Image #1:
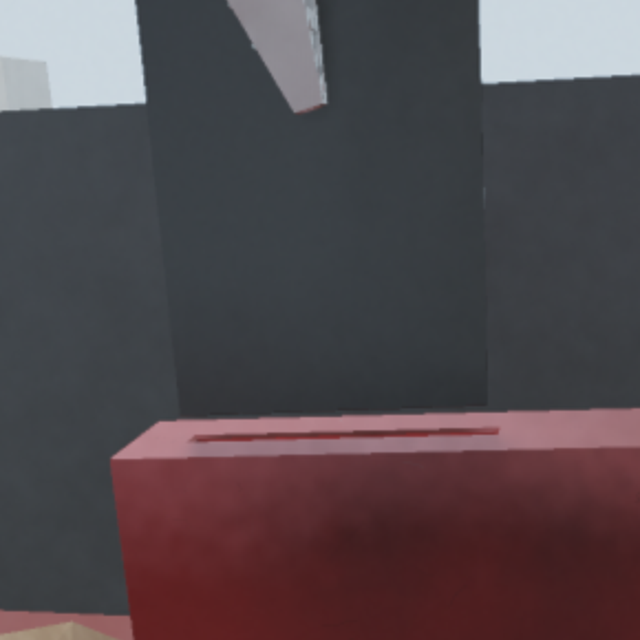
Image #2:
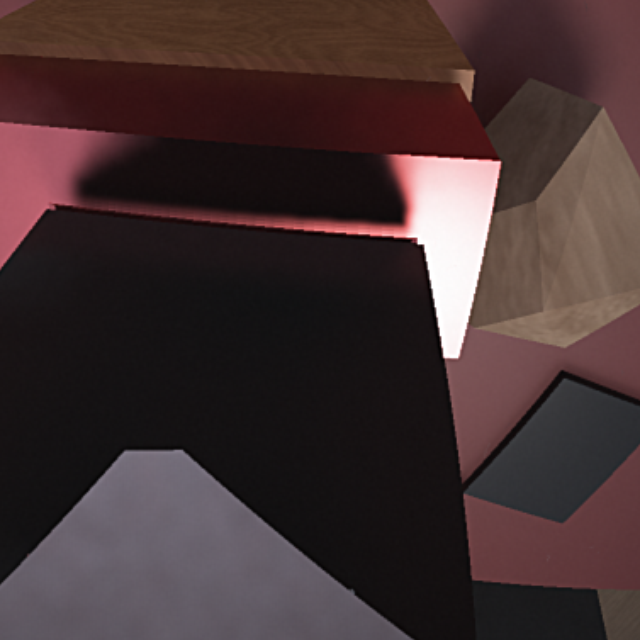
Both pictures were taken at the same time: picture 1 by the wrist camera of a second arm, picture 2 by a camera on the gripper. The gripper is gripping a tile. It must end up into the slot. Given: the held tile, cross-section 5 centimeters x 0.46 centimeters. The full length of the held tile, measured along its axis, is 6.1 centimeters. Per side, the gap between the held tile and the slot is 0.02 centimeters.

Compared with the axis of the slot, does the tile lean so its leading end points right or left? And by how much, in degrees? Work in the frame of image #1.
Right, 0.3°

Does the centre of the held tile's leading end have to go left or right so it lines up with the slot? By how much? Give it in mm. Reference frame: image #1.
Right, 1 mm

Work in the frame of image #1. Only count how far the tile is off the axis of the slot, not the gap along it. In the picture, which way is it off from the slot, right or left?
left

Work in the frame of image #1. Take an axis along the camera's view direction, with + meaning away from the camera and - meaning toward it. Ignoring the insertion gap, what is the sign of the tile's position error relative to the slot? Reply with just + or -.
-

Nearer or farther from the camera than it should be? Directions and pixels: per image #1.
nearer
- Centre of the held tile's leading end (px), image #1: (334, 409)
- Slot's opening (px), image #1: (343, 434)
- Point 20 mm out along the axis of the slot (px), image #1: (336, 309)
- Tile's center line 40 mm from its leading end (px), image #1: (316, 141)
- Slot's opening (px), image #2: (227, 242)
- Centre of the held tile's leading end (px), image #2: (230, 243)
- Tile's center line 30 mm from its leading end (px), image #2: (187, 395)
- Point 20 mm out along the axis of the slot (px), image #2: (202, 326)
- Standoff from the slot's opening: 5 mm
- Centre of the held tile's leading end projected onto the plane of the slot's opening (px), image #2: (234, 226)
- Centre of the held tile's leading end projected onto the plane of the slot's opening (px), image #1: (335, 438)
